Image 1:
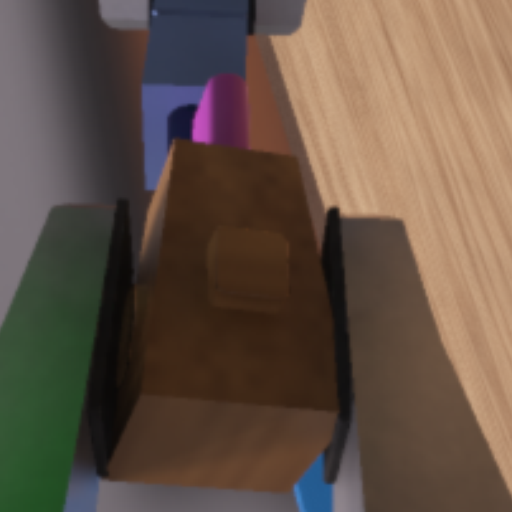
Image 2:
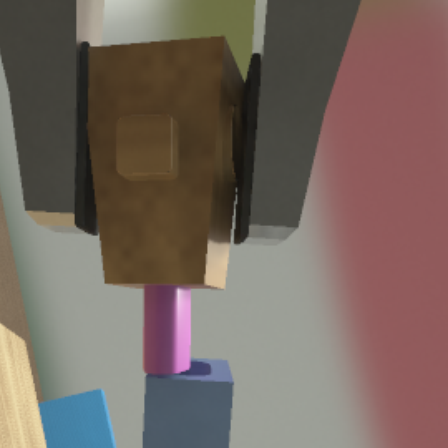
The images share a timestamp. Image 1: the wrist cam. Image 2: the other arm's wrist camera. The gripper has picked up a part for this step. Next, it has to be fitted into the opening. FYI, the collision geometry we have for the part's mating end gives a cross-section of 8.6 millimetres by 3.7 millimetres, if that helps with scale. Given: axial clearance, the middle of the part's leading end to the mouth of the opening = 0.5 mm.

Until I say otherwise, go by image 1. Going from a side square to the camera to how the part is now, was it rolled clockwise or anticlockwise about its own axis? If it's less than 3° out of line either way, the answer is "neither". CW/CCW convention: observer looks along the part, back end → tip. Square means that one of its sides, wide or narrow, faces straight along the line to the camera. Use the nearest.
clockwise
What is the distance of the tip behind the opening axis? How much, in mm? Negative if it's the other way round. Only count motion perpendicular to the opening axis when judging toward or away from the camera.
-6
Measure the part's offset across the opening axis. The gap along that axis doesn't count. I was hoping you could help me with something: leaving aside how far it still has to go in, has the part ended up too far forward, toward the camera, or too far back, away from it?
forward
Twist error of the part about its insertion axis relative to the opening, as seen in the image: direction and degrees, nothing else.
clockwise 13°
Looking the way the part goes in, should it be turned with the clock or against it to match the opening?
Against it
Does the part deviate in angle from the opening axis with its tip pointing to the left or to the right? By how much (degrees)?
left, 3°
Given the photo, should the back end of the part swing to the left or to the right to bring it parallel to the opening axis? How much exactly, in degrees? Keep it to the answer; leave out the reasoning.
left, 3°
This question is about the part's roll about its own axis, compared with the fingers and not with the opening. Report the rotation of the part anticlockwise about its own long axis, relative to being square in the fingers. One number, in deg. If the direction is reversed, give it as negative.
-13
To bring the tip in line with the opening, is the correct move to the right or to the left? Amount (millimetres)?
left, 2 mm
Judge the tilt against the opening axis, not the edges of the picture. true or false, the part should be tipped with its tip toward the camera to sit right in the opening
false
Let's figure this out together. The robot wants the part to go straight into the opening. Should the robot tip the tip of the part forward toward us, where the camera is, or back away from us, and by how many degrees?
Back away from us, 6 degrees.
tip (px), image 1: (220, 103)
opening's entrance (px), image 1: (193, 141)
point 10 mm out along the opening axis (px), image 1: (186, 226)
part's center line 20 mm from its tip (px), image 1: (221, 307)
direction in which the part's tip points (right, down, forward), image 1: [-0.04, -0.71, 0.70]
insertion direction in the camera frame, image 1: [0.00, -0.64, 0.77]
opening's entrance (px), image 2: (190, 367)
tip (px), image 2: (167, 370)
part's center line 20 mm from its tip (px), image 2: (169, 177)
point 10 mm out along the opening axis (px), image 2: (195, 280)
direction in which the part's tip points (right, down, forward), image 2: [-0.02, 0.99, 0.10]
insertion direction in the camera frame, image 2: [-0.06, 0.98, 0.20]
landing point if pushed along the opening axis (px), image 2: (167, 375)
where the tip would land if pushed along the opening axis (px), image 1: (220, 99)
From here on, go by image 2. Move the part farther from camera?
Yes
